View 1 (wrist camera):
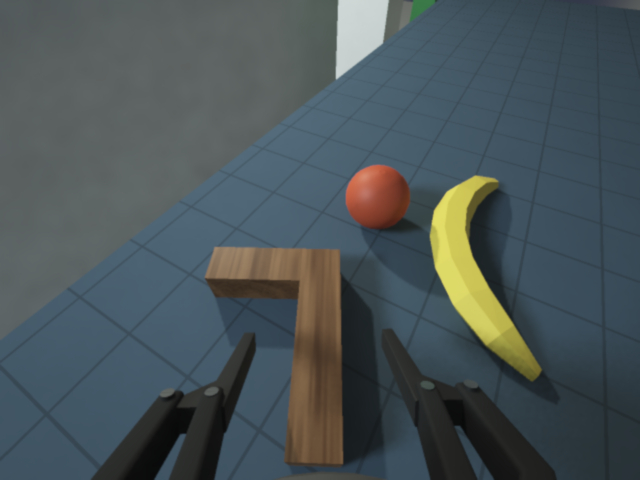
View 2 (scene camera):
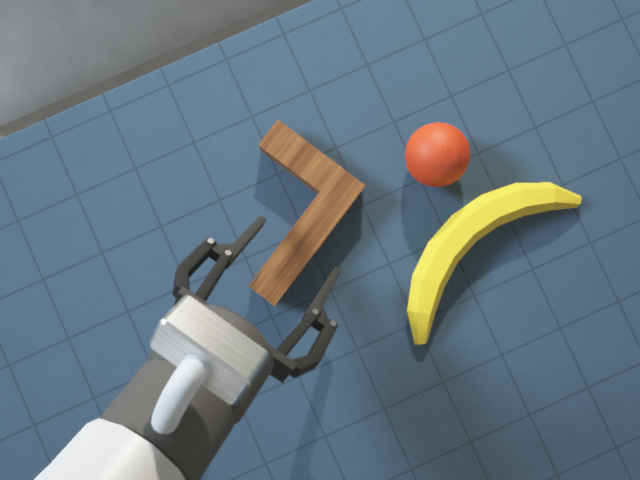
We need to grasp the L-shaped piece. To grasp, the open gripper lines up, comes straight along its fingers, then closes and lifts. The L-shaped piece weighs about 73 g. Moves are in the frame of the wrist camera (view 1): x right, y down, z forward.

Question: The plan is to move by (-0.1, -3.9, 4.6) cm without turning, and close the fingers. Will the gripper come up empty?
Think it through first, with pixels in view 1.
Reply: Open fingertips: (268, 258) and (365, 256)
Their height above the table: 3.1 cm
Way in: clear.
Between the pads: nothing. They close 0.3 cm to the side of it.
Answer: Yes
